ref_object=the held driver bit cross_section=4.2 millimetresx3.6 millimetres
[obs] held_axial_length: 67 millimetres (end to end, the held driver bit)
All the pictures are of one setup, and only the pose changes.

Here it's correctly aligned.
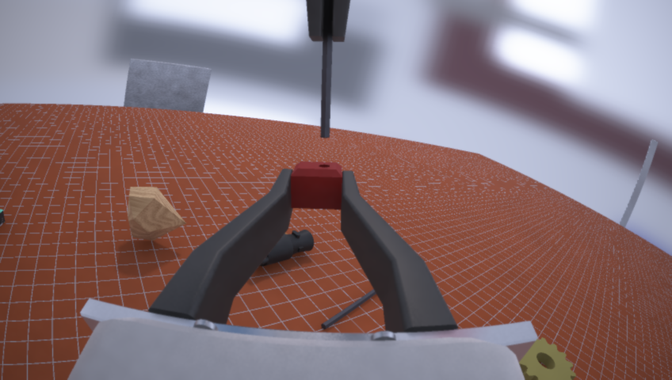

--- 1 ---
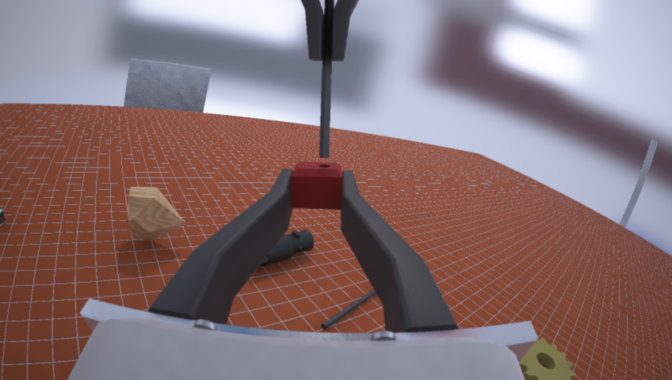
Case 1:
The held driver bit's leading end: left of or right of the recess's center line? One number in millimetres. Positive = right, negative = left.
0

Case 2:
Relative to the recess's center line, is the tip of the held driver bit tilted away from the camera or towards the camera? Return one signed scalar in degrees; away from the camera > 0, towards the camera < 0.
-8

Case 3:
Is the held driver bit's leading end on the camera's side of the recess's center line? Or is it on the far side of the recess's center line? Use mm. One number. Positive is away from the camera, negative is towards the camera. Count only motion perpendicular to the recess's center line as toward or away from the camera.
-2
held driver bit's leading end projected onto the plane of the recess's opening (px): (323, 167)
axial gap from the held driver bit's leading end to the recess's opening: 4 mm

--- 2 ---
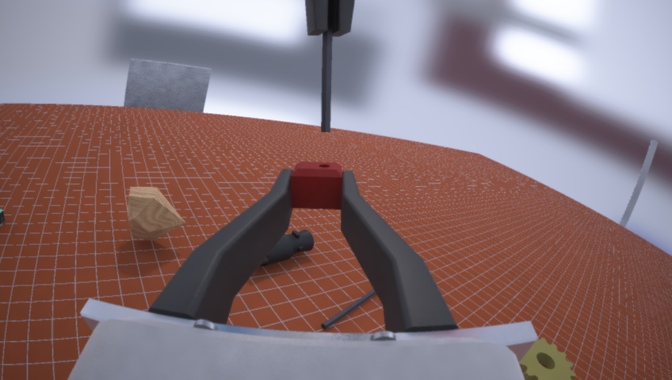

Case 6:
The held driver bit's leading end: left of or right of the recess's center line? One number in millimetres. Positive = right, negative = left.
0

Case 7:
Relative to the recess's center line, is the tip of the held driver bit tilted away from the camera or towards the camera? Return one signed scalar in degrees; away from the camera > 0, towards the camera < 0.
0

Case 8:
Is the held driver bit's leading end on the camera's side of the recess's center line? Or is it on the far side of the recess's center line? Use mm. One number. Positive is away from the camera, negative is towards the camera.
0
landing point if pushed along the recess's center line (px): (324, 165)
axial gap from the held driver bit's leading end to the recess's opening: 14 mm

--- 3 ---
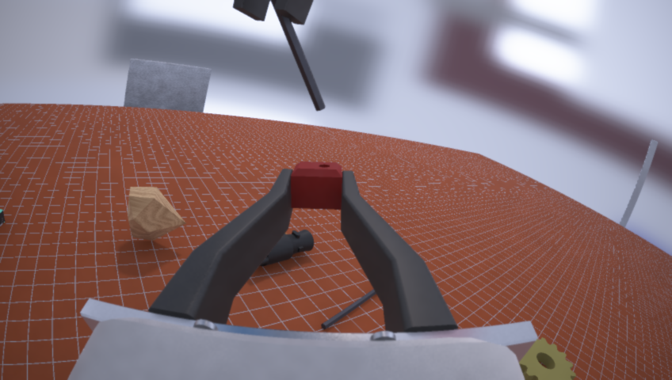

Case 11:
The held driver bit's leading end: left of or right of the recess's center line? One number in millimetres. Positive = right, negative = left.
-2

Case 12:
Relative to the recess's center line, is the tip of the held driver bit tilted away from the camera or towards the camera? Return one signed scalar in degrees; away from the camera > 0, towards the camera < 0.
+10

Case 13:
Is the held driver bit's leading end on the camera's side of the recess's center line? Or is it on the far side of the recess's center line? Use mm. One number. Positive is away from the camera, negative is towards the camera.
-1
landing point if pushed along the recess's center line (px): (319, 166)
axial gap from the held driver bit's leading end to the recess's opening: 23 mm

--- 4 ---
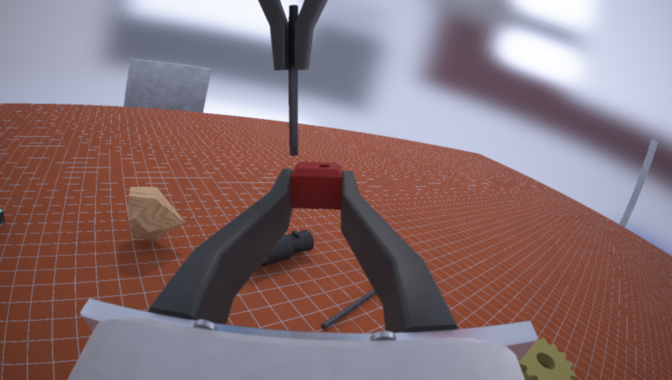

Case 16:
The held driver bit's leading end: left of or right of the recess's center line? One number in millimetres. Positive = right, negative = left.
-13

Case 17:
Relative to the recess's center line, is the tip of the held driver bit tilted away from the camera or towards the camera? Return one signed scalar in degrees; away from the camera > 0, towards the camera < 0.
+2

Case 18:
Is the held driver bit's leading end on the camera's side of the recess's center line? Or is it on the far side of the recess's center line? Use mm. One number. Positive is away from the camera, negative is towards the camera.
+18
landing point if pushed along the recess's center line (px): (294, 155)
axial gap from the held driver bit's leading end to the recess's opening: 0 mm

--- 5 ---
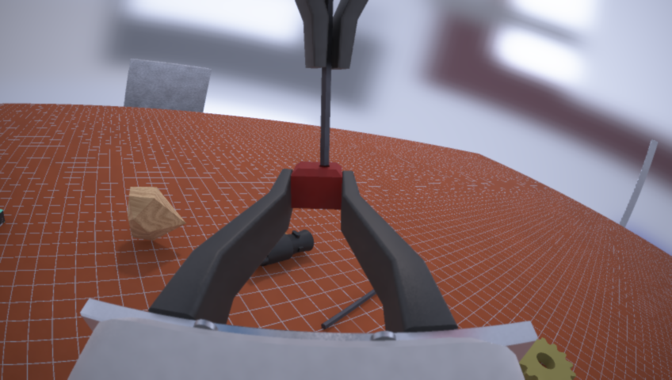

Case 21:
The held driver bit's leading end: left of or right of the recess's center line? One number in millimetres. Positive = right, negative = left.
0

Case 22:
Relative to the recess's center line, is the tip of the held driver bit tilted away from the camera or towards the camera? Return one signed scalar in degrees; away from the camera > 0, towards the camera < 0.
0

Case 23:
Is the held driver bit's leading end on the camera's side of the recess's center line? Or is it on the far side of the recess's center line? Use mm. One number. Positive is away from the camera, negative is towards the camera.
0
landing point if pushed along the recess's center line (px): (324, 165)
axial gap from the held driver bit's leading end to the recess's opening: 1 mm

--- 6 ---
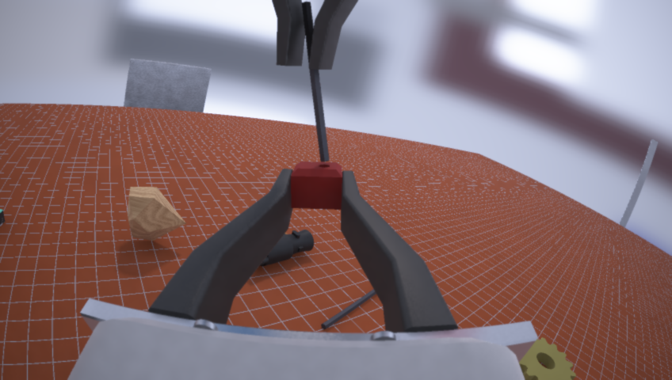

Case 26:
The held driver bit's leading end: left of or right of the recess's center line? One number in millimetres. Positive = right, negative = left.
0

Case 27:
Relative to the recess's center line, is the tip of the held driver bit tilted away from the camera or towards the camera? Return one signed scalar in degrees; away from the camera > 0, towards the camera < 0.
-6

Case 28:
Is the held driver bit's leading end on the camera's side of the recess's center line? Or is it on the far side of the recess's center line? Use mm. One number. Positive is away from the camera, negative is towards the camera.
+3
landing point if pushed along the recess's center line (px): (325, 164)
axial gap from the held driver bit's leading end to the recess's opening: 1 mm

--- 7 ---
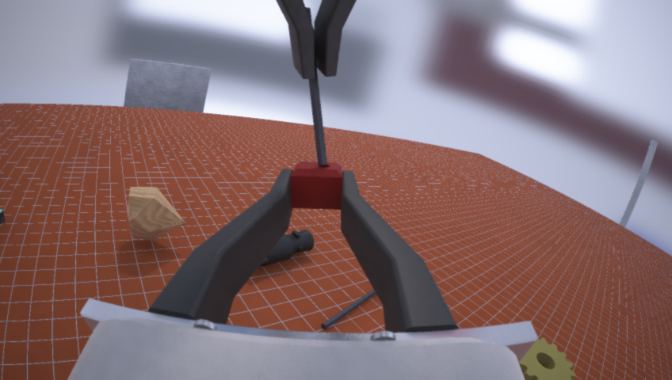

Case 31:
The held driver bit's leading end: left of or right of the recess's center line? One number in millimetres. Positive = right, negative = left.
-1

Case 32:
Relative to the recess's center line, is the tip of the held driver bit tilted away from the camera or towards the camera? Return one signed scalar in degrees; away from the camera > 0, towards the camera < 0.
-13

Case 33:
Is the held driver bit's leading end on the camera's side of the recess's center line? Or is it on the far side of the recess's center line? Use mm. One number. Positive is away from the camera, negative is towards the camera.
-1
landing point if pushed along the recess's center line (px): (322, 166)
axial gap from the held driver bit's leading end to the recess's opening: 1 mm
